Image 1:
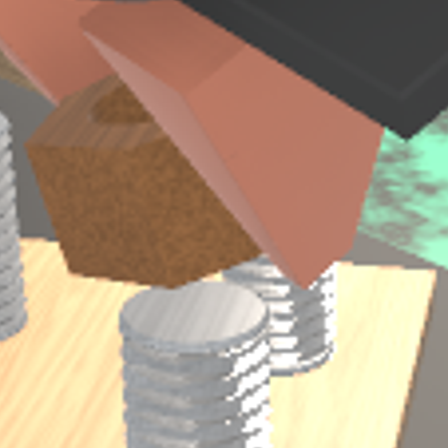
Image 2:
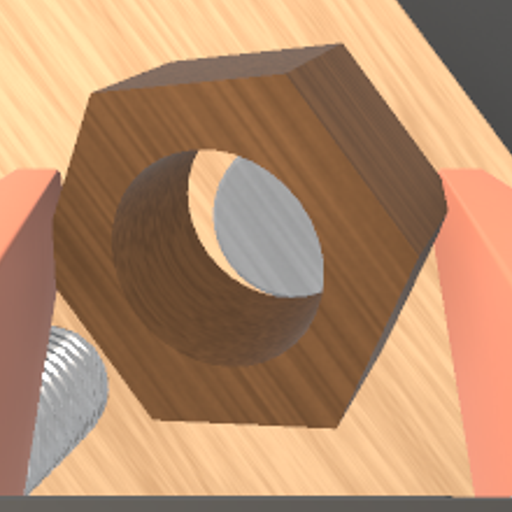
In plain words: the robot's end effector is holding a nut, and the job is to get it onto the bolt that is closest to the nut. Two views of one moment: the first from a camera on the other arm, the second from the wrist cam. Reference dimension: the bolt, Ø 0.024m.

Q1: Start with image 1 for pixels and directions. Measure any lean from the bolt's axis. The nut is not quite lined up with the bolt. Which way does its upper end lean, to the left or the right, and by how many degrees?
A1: To the left, 14°
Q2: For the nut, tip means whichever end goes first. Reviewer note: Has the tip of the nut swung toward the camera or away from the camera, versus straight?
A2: The tip has swung 2° toward the camera.
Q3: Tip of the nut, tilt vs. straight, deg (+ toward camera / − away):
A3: 2°
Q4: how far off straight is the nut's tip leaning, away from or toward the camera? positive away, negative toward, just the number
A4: -2°
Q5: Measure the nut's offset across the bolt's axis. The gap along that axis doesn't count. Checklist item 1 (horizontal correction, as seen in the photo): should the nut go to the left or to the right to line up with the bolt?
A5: Left
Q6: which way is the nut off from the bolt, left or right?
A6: right
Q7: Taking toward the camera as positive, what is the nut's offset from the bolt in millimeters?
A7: -2.4 mm
